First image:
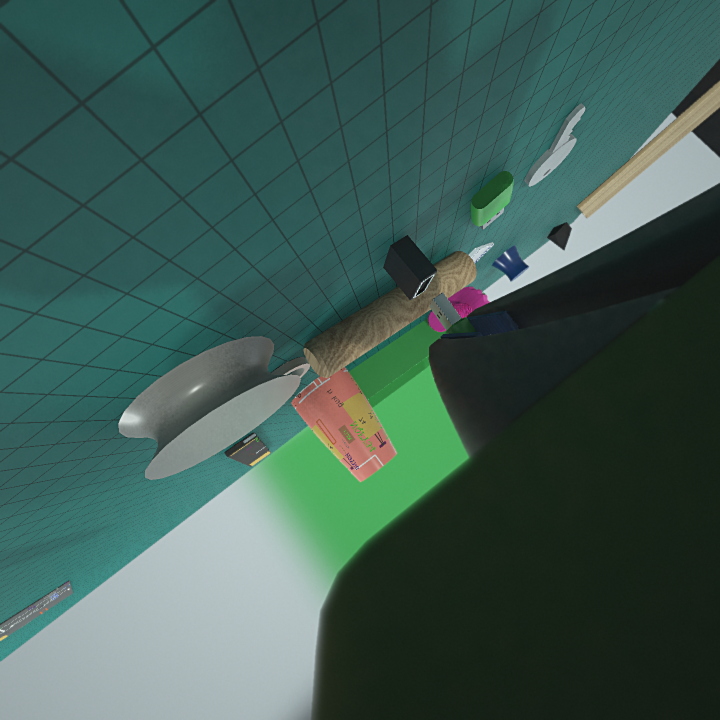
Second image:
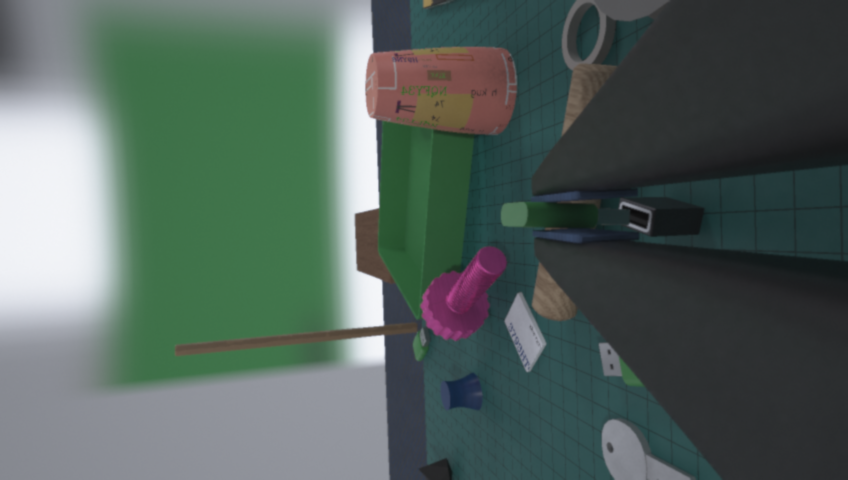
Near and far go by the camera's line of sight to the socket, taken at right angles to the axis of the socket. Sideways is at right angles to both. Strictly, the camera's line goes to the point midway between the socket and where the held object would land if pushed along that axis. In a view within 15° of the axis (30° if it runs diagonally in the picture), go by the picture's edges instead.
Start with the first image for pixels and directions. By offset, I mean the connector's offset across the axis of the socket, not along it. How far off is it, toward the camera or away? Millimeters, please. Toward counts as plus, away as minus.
+1.1 mm
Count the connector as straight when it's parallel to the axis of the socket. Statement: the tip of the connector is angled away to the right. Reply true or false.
true
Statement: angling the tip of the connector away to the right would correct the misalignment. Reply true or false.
false
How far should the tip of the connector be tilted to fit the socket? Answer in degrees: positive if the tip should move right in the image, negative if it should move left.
-4°
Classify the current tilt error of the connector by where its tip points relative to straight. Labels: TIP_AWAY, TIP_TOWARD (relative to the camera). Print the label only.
TIP_TOWARD
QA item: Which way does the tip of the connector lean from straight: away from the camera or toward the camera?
The tip leans 2° toward the camera.
